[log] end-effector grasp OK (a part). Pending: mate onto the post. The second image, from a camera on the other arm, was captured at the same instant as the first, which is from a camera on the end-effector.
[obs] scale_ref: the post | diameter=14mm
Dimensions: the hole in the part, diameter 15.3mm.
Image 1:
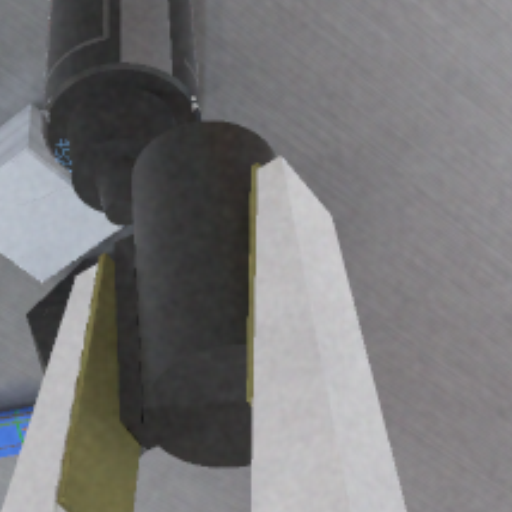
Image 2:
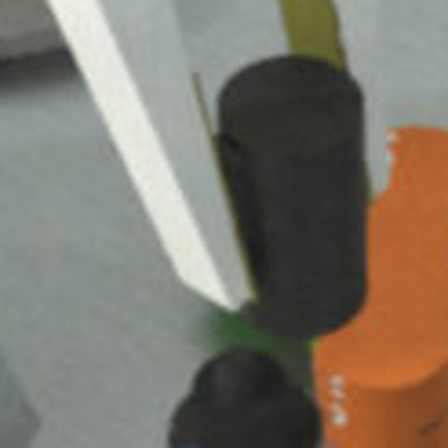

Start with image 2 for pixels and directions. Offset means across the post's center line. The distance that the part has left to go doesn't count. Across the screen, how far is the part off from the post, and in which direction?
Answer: 9 mm to the right
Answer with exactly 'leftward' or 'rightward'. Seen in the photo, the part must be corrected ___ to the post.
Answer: leftward
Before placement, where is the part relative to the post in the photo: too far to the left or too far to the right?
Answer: It's too far to the right.
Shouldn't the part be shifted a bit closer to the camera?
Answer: Yes
